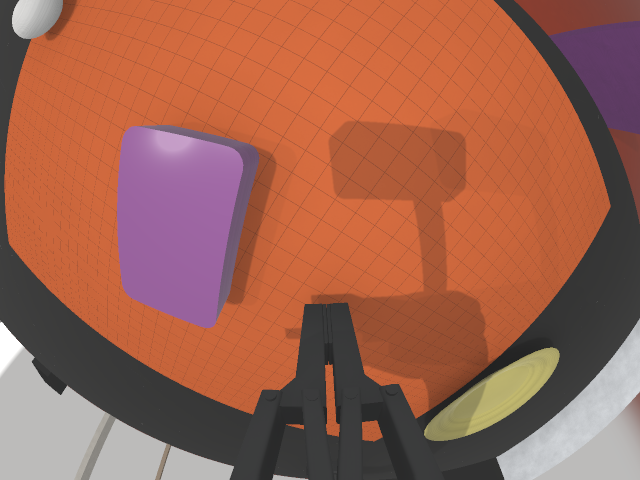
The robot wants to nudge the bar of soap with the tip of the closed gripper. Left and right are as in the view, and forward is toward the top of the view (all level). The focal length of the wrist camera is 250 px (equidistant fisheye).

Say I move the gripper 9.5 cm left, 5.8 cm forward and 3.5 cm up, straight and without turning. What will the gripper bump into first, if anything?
The bar of soap
